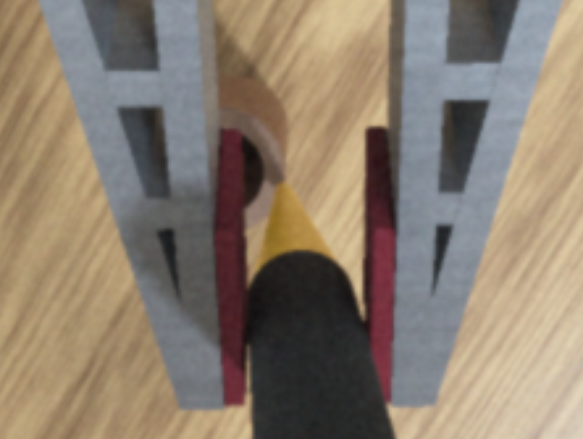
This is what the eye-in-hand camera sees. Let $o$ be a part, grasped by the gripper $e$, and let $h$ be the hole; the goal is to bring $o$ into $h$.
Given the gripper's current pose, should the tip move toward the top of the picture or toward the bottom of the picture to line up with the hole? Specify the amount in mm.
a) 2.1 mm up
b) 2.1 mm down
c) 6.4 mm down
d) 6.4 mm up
a

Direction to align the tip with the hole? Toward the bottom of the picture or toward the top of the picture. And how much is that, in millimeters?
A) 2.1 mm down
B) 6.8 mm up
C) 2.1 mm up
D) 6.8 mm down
C

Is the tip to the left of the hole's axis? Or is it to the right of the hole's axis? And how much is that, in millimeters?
9.0 mm right

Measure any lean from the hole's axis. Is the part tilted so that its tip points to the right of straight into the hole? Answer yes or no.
no

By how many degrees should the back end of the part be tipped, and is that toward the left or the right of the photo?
2.6°, toward the left.

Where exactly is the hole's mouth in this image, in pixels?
[220, 172]

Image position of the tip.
[283, 189]

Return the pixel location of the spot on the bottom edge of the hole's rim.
[220, 216]

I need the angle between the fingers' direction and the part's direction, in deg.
67.2

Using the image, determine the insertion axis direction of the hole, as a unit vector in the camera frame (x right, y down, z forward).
[0.03, -0.25, 0.97]

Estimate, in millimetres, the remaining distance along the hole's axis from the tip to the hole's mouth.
Unclear from nearly end-on: roughly 0 to 21 mm. A look from the side would settle it.

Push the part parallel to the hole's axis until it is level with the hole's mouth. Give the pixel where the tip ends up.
[283, 187]
